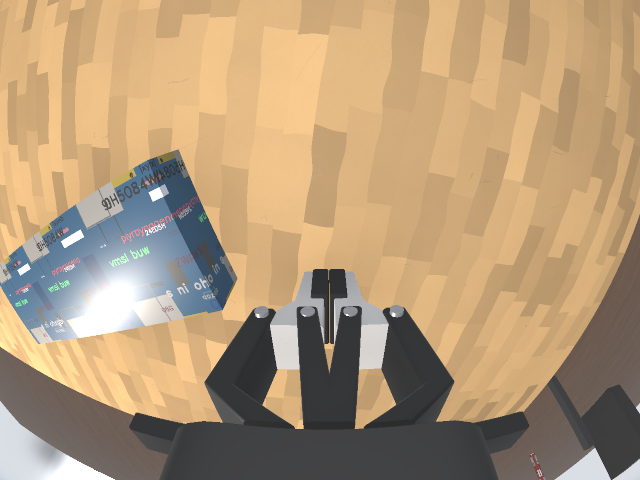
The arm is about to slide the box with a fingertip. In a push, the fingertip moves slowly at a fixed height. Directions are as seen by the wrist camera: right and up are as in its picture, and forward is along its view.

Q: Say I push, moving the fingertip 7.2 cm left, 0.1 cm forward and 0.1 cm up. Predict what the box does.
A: It slides along with almost no turn.

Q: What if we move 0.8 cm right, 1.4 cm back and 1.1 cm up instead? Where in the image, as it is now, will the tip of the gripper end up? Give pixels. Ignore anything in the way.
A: (350, 270)
